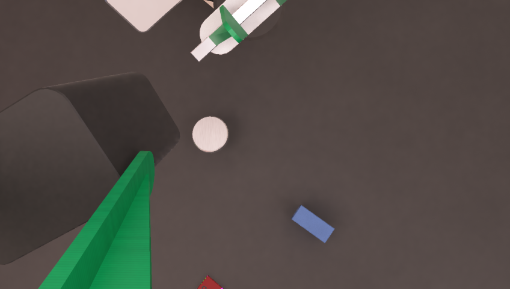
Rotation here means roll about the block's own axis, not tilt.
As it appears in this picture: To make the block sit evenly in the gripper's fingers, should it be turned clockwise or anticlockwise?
Clockwise
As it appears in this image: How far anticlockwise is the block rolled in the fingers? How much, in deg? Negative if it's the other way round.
31
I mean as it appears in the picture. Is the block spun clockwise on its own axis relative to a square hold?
No
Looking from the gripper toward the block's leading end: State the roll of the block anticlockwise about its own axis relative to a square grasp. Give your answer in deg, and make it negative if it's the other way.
31
